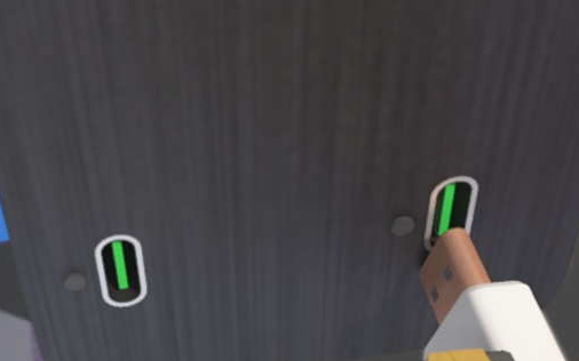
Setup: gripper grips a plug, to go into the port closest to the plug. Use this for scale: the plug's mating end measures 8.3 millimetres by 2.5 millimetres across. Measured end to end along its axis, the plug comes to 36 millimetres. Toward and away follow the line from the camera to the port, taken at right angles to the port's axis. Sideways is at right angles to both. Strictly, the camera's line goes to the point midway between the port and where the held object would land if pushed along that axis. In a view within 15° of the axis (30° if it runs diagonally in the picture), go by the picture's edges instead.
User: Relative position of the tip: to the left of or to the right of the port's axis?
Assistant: left
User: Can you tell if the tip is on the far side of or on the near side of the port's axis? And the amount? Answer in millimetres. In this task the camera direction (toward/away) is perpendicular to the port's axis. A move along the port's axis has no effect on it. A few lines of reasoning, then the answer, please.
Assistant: Tip at [441, 251], port at [450, 215]
Gap along the axis ≈ 0.8 mm
Pushed straight in, it lands at [437, 245]
Its miss has a component of 21.9 px to the far side
Scale that way ≈ 6.85 px/mm
Offset = 21.9 / 6.85 = 3.2 mm
Answer: far side, 3.2 mm
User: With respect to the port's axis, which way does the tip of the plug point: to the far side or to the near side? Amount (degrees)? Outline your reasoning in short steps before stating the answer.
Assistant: Tip at [441, 251]
10 mm back along its center line: [484, 350]
If it were straight, that would be at [487, 340]
The difference has a component of 10.2 px to the far side
At about 6.52 px/mm, that's 10.2 / 6.52 = 1.6 mm
Its rear end leans asin(1.6 / 10) = 9° that way, so its tip points to the near side
Answer: near side, 9°
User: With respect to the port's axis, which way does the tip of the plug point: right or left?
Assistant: right
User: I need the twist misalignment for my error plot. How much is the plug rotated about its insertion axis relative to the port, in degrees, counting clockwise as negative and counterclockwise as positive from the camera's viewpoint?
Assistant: -9°
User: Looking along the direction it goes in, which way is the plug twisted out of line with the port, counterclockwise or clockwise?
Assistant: It's twisted 9° clockwise out of line.
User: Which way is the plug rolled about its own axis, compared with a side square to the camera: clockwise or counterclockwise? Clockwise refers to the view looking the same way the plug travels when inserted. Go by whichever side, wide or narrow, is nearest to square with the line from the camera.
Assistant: clockwise
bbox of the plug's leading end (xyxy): [418, 226, 465, 275]
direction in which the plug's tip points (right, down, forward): [-0.11, -0.77, 0.63]
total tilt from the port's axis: 10°
